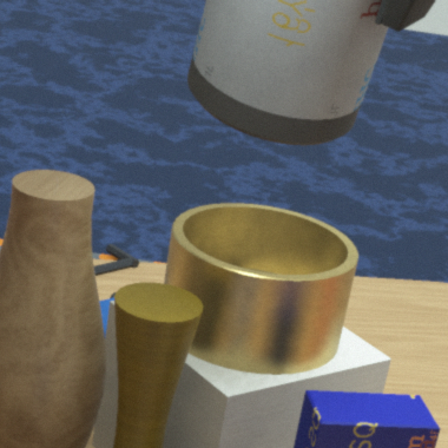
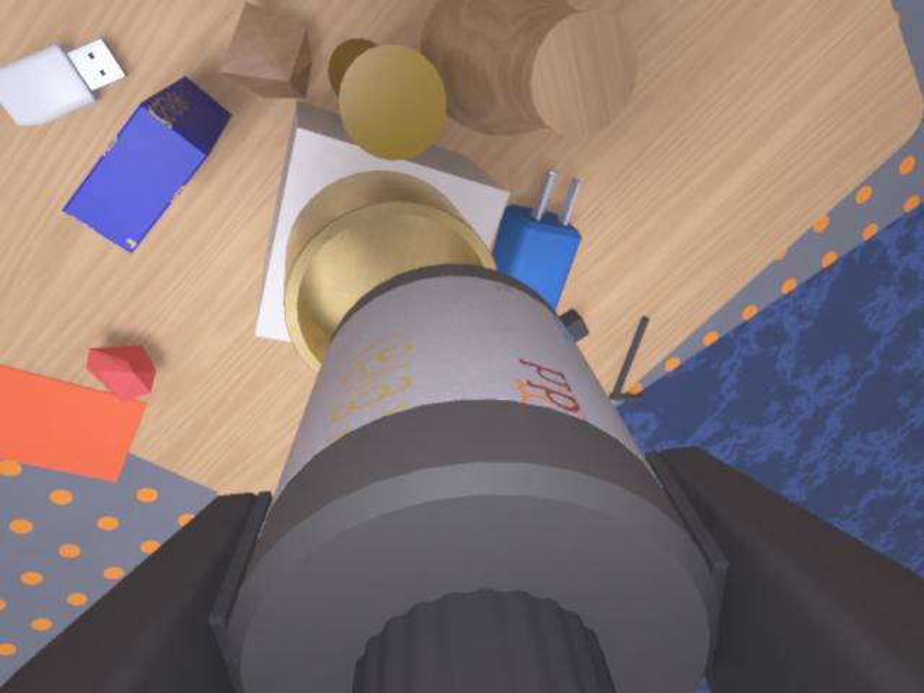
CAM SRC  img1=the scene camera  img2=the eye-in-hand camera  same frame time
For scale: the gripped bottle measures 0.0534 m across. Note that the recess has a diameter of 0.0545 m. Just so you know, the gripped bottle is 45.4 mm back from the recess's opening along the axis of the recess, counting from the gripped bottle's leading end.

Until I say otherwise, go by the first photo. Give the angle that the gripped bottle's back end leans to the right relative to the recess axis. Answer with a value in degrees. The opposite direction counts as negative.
6
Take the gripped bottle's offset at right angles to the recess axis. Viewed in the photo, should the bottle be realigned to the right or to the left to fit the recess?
Right
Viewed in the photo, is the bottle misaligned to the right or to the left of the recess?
Left
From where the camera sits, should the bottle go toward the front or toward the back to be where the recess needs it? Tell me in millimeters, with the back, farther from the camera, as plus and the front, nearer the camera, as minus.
+1.4 mm
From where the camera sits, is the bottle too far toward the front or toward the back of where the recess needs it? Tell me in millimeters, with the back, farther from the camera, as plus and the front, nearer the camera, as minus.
-1.4 mm
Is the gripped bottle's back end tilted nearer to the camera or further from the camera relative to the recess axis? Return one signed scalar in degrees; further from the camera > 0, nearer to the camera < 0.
-10
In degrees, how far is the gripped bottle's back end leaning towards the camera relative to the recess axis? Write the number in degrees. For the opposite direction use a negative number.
10
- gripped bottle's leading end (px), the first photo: (269, 102)
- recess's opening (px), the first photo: (265, 238)
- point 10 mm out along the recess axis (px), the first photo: (270, 210)
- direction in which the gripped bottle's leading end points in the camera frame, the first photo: [-0.21, 0.76, 0.62]
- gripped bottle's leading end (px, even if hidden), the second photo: (451, 382)
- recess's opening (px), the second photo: (397, 308)
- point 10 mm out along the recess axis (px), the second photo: (403, 325)
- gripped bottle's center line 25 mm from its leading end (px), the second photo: (457, 450)
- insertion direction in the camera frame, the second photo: [-0.25, -0.49, 0.83]
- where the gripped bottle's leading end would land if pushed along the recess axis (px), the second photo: (413, 293)
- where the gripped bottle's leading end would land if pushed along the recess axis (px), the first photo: (246, 237)
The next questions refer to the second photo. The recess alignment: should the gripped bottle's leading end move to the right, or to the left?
left
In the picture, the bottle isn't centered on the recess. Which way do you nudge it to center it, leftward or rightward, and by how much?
Leftward, 5.8 mm
